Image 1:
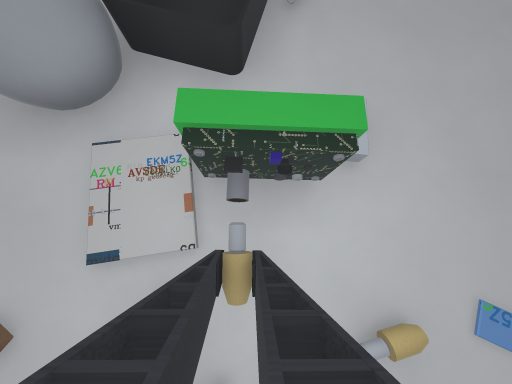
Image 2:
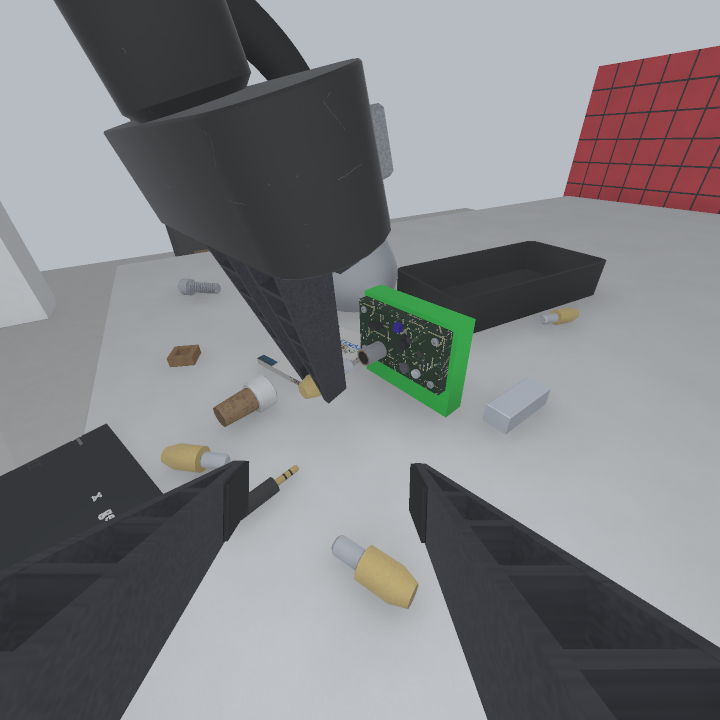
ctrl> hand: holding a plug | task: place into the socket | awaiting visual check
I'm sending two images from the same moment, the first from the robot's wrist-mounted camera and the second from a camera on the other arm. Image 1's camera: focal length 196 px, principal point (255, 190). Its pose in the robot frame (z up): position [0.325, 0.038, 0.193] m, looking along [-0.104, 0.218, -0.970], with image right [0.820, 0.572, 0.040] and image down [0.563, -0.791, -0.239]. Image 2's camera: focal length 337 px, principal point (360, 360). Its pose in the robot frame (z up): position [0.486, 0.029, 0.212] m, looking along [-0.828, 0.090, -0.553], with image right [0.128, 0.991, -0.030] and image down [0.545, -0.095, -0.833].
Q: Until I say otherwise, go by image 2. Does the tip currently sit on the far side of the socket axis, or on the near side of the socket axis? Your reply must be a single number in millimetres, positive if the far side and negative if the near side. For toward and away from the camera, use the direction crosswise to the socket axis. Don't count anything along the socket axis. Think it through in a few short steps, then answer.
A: Image 2: tip at (350, 363), socket at (363, 357)
Image 1: tip at (237, 222), socket at (237, 200)
Let g be the gap along the axis, d the offset away from image 2's camera, and s the offset downward in image 2
s ≈ -0.4 mm
In image 2 it looks 8.8 mm out along the axis: 0.84 g + 0.55 d = 8.8
In image 1 it looks 0.4 mm across the axis (right is positive): -0.72 d + 0.69 s = 0.4
Solving: g = 11.1 mm, d = -0.9 mm
So: -0.9

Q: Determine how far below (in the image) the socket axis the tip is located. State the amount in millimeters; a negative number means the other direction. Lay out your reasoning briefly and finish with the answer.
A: Tip at (350, 363), socket at (363, 357)
Gap along the axis ≈ 11.1 mm
Pushed straight in, it lands at (363, 356)
Its miss has a component of 0.7 px toward the top of the picture
Scale that way ≈ 1.59 px/mm
Offset = 0.7 / 1.59 = 0.4 mm
So: -0.4
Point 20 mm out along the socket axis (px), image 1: (235, 241)
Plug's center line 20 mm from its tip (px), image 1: (237, 265)
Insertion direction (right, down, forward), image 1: [0.02, -0.97, 0.24]
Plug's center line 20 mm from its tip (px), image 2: (324, 379)
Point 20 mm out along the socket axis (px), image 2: (338, 370)
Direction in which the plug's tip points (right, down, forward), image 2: [0.72, -0.44, 0.53]
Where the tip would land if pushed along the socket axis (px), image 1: (238, 199)
